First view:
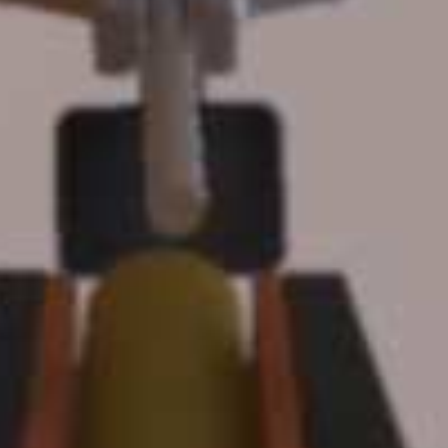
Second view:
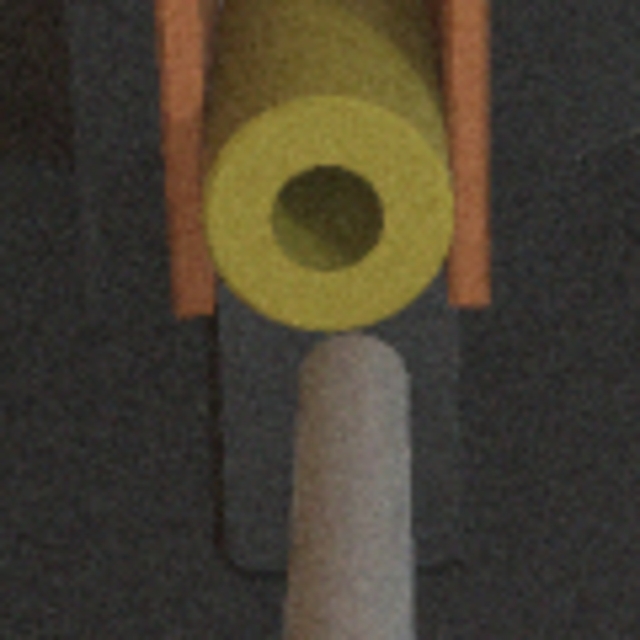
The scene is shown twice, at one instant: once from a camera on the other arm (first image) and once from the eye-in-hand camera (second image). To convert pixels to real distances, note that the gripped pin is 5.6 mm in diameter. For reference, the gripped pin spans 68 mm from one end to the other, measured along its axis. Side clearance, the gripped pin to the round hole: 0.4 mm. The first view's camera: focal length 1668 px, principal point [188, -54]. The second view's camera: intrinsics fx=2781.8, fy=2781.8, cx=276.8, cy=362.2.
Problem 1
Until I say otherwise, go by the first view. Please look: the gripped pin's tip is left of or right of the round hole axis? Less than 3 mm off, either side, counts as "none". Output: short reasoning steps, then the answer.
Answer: Tip at [176, 209], round hole at [163, 319]
Gap along the axis ≈ 16.7 mm
Pushed straight in, it lands at [176, 294]
Its miss has a component of 12.8 px right
Scale that way ≈ 11.27 px/mm
Offset = 12.8 / 11.27 = 1.1 mm
So: none
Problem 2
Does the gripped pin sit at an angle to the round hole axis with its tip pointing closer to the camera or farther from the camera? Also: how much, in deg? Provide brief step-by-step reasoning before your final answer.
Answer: Tip at [176, 209]
50 mm back along its center line: [166, 32]
If it were straight, that would be at [174, 33]
The difference has a component of 0.9 px closer to the camera
At about 7.42 px/mm, that's 0.9 / 7.42 = 0.1 mm
Its back end leans asin(0.1 / 50) = 0° that way
So: 0 degrees
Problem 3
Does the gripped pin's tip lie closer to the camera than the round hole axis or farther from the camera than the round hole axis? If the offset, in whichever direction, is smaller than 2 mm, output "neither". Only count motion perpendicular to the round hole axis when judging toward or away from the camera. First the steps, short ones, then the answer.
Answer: Tip at [176, 209], round hole at [163, 319]
Gap along the axis ≈ 16.7 mm
Pushed straight in, it lands at [176, 294]
Its miss has a component of 25.4 px closer to the camera
Scale that way ≈ 10.04 px/mm
Offset = 25.4 / 10.04 = 2.5 mm
So: Closer
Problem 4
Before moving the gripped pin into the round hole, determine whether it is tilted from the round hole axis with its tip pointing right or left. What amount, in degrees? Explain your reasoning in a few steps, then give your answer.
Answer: Tip at [176, 209]
50 mm back along its center line: [166, 32]
If it were straight, that would be at [174, 33]
The difference has a component of 8.2 px left
At about 7.9 px/mm, that's 8.2 / 7.9 = 1.0 mm
Its back end leans asin(1.0 / 50) = 1° that way, so its tip points right
So: 1 degree right
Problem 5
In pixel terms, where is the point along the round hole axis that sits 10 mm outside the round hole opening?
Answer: [164, 265]
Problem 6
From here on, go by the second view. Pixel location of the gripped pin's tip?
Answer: [353, 383]
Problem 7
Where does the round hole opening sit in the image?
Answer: [327, 219]
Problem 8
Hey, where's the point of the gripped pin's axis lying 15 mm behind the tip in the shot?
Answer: [351, 520]
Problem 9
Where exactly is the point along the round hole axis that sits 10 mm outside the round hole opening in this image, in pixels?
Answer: [328, 288]
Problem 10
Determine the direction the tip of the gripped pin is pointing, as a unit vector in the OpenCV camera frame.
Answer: [0.03, -0.42, 0.91]
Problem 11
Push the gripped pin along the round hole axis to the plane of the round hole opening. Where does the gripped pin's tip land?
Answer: [348, 260]
